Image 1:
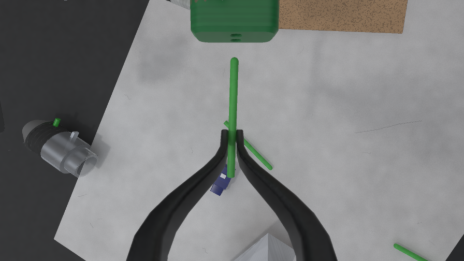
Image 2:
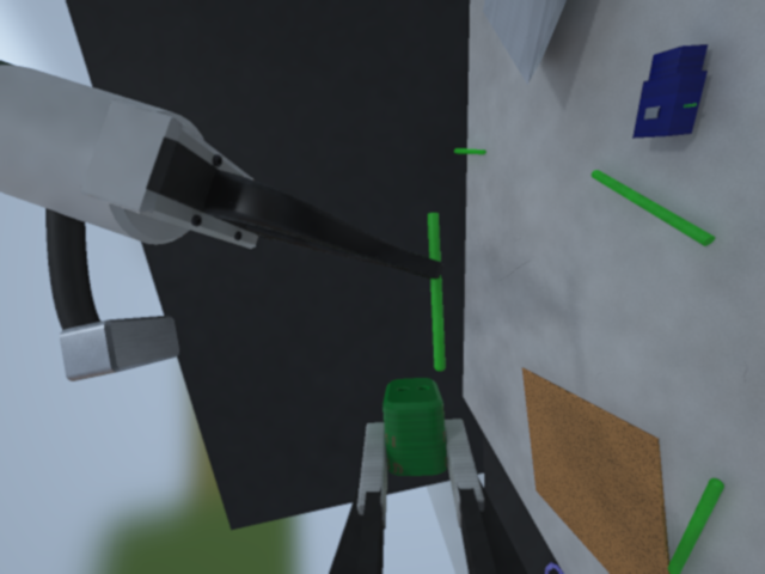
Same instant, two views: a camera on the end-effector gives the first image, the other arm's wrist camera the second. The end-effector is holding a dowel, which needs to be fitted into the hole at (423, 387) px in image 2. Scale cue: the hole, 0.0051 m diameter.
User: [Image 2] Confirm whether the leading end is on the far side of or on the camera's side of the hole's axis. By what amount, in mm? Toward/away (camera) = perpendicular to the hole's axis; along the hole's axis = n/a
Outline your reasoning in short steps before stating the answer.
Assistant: Image 2: leading end at x=440, y=371, hole at x=423, y=387
Image 1: leading end at x=234, y=57, hole at x=235, y=40
Let g be the gap along the axis, d the offset away from image 2's camera, and s the offset to the right in image 2
s ≈ 7.9 mm
In image 2 it looks 6.7 mm out along the axis: 0.96 g + 0.27 d - 0.01 s = 6.7
In image 1 it looks -0.7 mm across the axis (right is positive): 1.0 d - 0.08 s = -0.7
Solving: g = 7.1 mm, d = -0.1 mm
Answer: camera's side, 0.1 mm
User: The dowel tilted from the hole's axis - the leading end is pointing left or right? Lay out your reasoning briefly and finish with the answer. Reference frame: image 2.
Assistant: Leading end at x=440, y=371
50 mm back along its center line: x=435, y=259
If it were straight, that would be at x=431, y=259
The difference has a component of 3.5 px right
At about 2.25 px/mm, that's 3.5 / 2.25 = 1.6 mm
Its back end leans asin(1.6 / 50) = 2° that way, so its leading end points left
Answer: left
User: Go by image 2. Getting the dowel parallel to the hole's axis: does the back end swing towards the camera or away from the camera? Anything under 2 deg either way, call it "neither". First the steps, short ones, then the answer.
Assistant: If it were straight, the dowel would be seen about 77° from end-on
It's seen about 76° from end-on
Its back end leans 77 - 76 = 1° towards the camera, so its leading end points away from the camera
Answer: neither
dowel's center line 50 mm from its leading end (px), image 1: x=231, y=144
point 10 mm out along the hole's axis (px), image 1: x=235, y=60
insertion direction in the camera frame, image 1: [0.00, -0.99, -0.14]
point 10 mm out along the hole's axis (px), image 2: x=421, y=365
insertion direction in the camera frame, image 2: [0.07, 1.00, -0.04]
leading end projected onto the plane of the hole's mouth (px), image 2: x=441, y=387
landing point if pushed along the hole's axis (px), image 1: x=234, y=44
